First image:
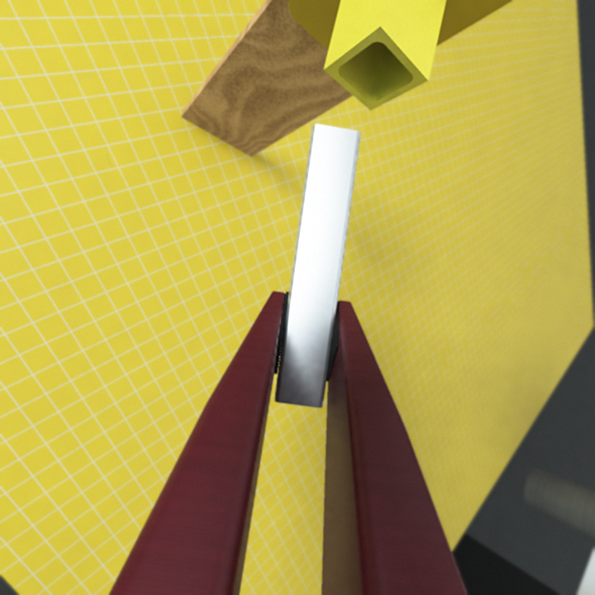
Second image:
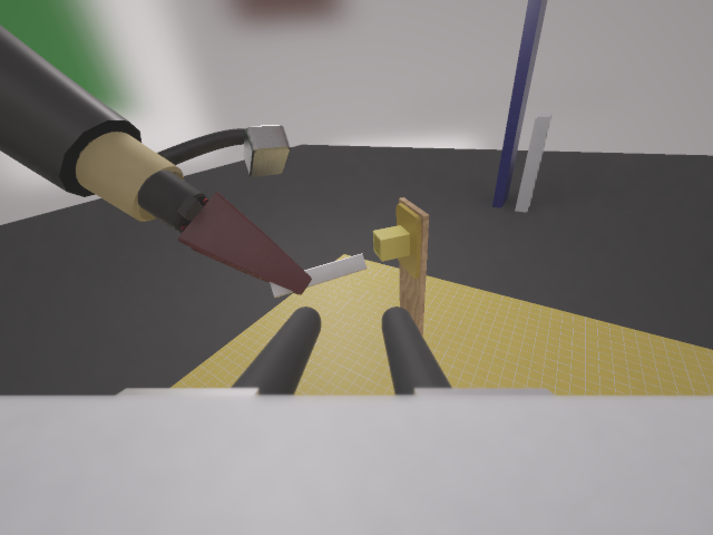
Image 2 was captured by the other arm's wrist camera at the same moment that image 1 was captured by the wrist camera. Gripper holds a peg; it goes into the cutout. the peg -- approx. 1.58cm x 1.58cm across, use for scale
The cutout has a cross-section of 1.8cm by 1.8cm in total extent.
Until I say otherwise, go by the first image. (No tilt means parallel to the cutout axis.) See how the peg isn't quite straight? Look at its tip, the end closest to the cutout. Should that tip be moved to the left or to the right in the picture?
Right

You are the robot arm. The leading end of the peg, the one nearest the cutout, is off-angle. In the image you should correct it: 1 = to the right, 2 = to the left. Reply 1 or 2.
1

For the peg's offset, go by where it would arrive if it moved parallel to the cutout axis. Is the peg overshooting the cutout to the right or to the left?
left

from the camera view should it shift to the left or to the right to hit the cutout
to the right

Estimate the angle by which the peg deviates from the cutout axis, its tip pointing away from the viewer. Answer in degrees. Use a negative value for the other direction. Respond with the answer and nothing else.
-5

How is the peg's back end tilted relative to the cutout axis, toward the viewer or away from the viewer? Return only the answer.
away

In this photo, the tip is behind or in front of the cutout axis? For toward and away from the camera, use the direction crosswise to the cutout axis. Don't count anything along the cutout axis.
behind

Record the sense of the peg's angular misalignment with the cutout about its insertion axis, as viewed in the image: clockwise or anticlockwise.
anticlockwise

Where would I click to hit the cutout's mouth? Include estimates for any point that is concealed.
(374, 75)

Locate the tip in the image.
(333, 139)

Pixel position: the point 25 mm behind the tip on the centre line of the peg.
(323, 212)

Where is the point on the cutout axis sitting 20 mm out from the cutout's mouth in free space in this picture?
(360, 134)

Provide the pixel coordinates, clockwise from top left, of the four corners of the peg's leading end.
(312, 123), (361, 131), (352, 153), (309, 147)

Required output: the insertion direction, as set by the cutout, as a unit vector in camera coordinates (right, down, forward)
[0.23, -0.97, 0.08]

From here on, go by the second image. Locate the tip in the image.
(362, 262)

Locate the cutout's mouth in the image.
(377, 246)

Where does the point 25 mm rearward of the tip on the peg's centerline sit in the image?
(338, 269)

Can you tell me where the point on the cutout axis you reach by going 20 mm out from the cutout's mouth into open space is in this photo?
(357, 250)

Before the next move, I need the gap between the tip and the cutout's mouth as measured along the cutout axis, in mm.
16.5

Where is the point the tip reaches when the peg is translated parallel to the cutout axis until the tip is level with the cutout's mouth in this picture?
(378, 258)

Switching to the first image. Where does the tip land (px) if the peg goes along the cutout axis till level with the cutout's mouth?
(344, 95)
